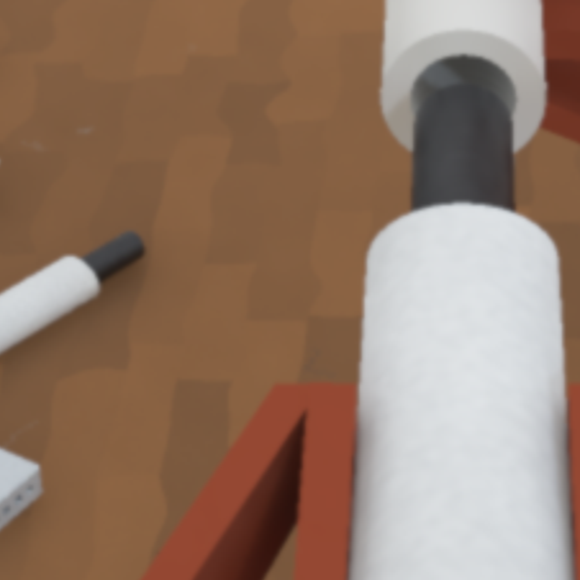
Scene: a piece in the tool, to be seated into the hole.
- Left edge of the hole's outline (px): (410, 99)
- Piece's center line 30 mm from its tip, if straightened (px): (461, 524)
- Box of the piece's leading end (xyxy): [414, 81, 512, 164]
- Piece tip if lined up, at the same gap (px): (463, 123)
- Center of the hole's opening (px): (463, 99)

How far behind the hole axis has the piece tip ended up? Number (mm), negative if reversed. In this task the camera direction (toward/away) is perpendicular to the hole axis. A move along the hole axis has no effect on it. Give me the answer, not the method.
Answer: 0
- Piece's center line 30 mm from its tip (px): (461, 524)

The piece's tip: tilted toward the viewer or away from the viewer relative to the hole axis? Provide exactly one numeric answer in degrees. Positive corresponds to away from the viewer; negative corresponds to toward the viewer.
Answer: 0

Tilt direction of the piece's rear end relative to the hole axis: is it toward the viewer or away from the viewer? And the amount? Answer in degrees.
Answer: 0 degrees
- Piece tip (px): (463, 123)
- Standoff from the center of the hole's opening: 2 mm
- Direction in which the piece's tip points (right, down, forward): [0.00, -0.48, 0.88]
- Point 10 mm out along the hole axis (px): (462, 210)
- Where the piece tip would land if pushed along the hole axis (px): (463, 99)
